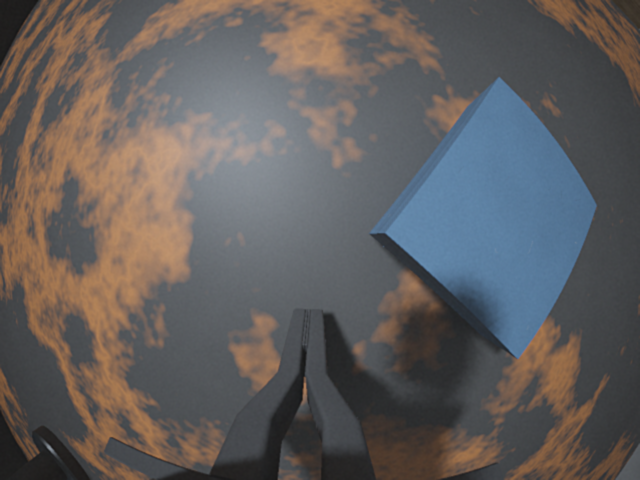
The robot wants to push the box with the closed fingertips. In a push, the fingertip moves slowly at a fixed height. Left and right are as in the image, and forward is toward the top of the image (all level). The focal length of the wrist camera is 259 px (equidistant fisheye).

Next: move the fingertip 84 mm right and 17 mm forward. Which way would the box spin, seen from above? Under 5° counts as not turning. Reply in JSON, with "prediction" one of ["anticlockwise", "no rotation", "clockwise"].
{"prediction": "anticlockwise"}
